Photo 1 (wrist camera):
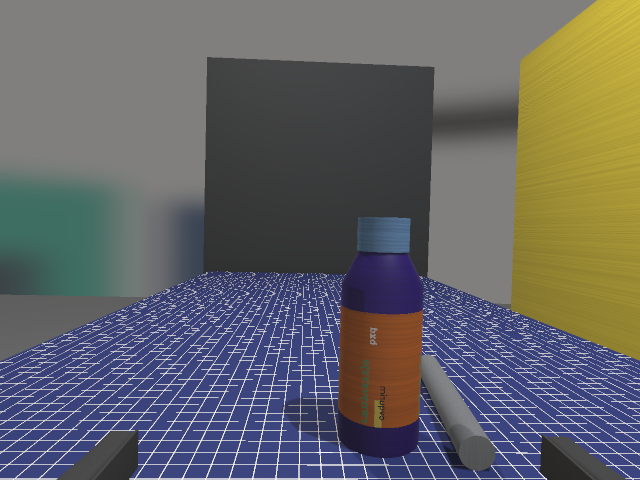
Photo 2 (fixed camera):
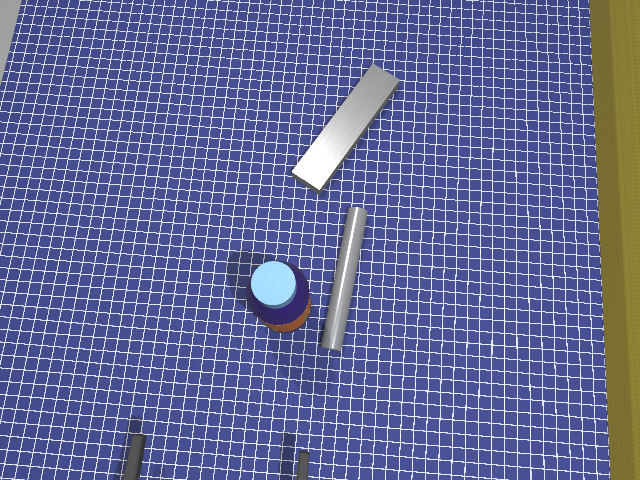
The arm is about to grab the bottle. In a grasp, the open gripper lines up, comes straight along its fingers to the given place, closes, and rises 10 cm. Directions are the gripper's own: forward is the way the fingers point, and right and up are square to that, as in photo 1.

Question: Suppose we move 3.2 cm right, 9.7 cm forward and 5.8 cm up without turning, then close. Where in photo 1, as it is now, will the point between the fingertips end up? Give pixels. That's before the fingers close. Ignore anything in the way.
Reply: (392, 234)

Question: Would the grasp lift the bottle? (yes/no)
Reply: no

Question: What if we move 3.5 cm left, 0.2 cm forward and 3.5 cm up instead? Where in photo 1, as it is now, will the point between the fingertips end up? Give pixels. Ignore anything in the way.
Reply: (214, 316)
